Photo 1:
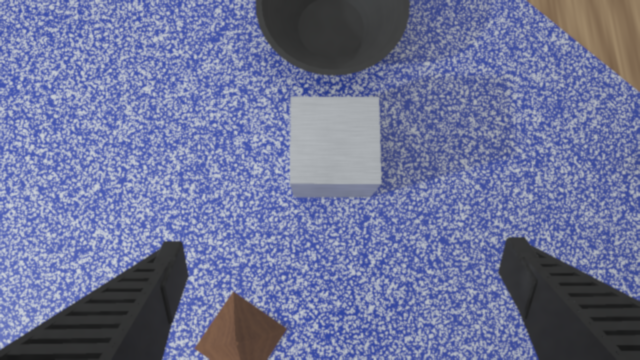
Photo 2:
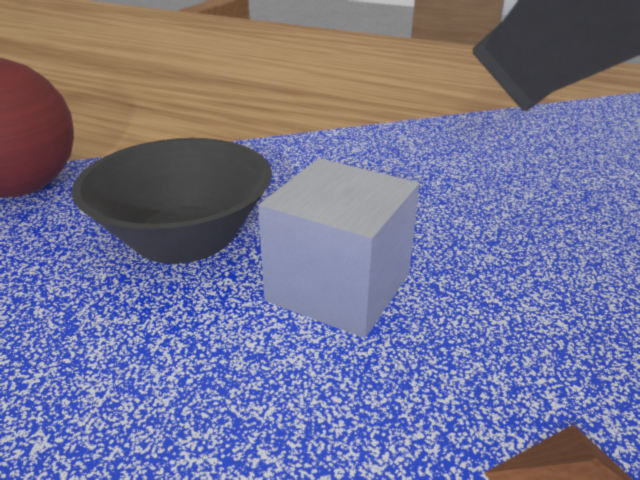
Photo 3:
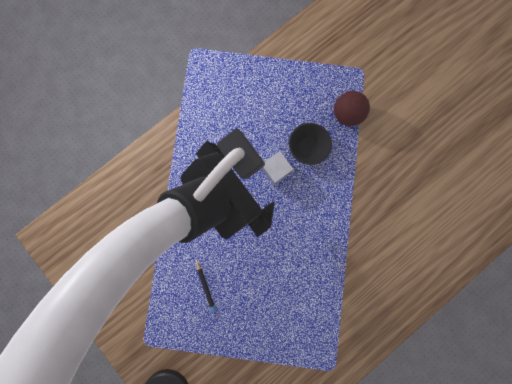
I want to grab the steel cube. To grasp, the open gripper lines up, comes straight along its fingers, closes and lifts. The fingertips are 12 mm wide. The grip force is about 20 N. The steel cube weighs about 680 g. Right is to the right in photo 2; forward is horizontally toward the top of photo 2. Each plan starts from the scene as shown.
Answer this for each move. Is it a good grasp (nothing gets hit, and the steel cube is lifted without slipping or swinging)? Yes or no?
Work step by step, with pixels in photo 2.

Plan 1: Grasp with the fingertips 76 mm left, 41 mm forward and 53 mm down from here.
Open fingertips: (185, 204) and (336, 102)
Their height above the table: 58 mm
Way in: clear.
Between the pads: nothing. They close 15 mm to the side of it.
Answer: No

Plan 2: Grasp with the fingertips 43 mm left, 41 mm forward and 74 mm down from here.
Open fingertips: (296, 261) and (407, 147)
Their height above the table: 37 mm
Way in: clear.
The fingers overlap it by 15 mm from their tips.
Width at the pads: 44 mm
Once gripped, the pads press on it head-on.
Weight: about 680 g
Center of mass: (340, 243)
The pads can hold that.
Answer: Yes

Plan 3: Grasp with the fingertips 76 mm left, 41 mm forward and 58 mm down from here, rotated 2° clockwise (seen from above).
Open fingertips: (184, 218) and (339, 114)
Their height above the table: 53 mm
Way in: clear.
Between the pads: nothing. They close 7 mm to the side of it.
Answer: No

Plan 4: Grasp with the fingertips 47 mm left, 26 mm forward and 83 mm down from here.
Open fingertips: (280, 312) and (400, 179)
Their height above the table: 28 mm
Way in: clear.
The fingers overlap it by 24 mm from their tips.
Width at the pads: 44 mm
Once gripped, the pads press on it head-on.
Weight: about 680 g
Center of mass: (340, 243)
The pads can hold that.
Answer: Yes

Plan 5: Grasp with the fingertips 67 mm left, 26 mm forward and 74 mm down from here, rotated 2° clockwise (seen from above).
Open fingertips: (210, 289) and (359, 162)
Their height above the table: 37 mm
Way in: clear.
The fingers overlap it by 15 mm from their tips.
Width at the pads: 43 mm
Once gripped, the pads press on it head-on.
Weight: about 680 g
Center of mass: (340, 243)
The pads can hold that.
Answer: Yes
